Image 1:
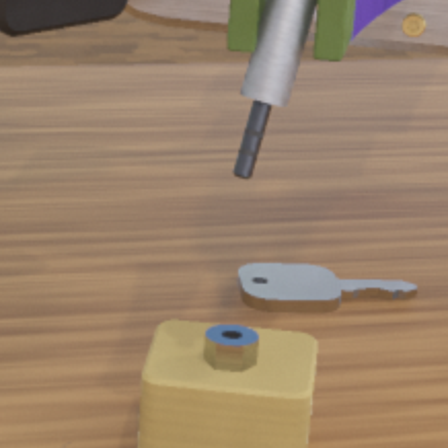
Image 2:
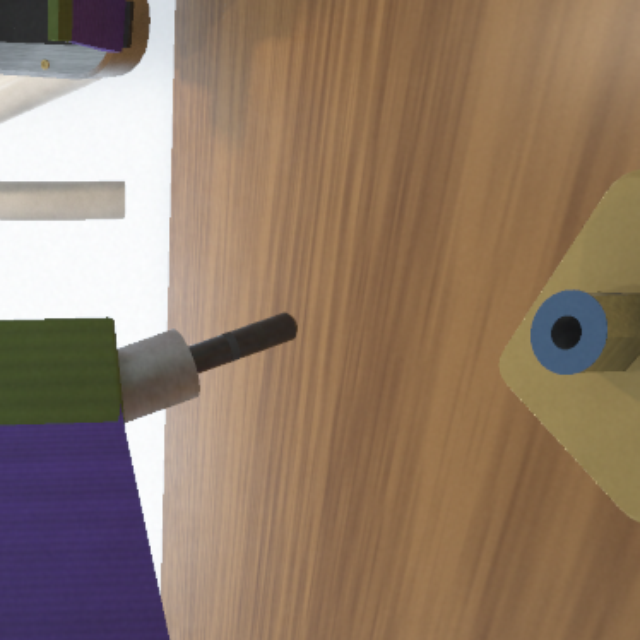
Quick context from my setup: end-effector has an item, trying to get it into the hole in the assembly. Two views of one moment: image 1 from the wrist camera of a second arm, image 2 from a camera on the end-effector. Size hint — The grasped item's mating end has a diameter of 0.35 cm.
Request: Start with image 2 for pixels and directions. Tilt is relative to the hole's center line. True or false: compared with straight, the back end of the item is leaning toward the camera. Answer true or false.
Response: true

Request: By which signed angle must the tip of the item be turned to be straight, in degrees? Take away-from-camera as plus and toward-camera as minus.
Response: -4°

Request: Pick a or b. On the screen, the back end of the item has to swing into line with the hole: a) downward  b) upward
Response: b

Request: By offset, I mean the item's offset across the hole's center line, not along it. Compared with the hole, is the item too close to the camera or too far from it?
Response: Too far

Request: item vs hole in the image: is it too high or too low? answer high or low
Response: high

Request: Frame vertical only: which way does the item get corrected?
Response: Toward the bottom
